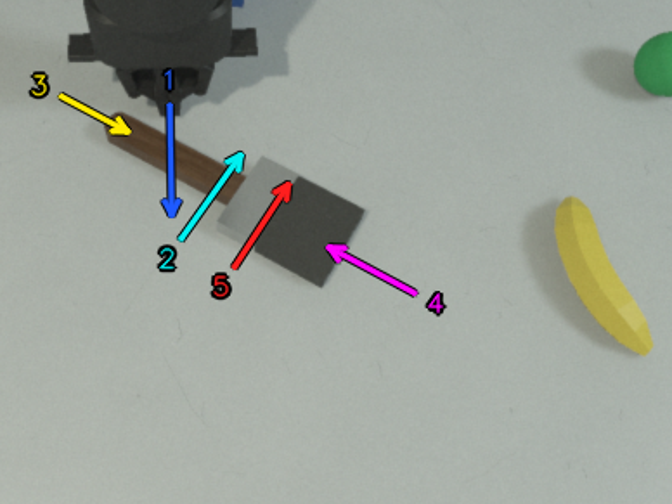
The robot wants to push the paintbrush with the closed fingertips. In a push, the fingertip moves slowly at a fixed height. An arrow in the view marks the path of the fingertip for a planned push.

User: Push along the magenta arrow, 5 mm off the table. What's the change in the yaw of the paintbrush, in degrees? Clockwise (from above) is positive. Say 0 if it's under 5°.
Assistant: 0
